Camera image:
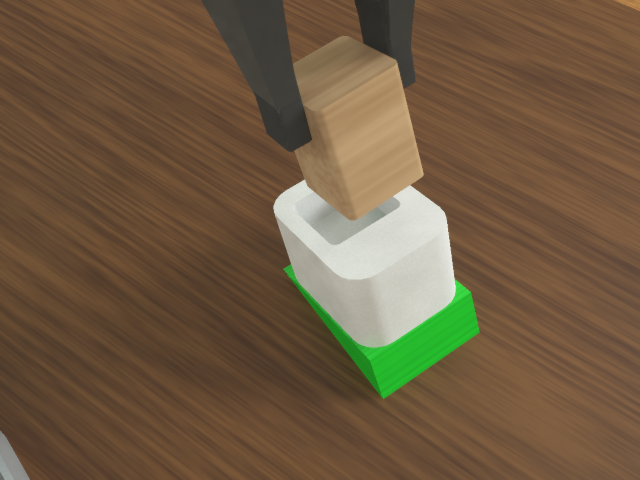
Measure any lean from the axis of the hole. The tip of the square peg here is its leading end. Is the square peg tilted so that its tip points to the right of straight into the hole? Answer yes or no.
yes
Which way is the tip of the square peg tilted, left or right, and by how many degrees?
Right, 4 degrees
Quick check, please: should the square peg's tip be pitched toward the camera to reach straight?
No
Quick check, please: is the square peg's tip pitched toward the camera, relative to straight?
Yes
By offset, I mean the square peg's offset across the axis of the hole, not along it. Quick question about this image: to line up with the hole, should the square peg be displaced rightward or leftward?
It should be displaced leftward.
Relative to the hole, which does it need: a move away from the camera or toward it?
away
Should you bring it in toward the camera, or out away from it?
Out away from it
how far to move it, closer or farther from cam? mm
farther, 15.8 mm
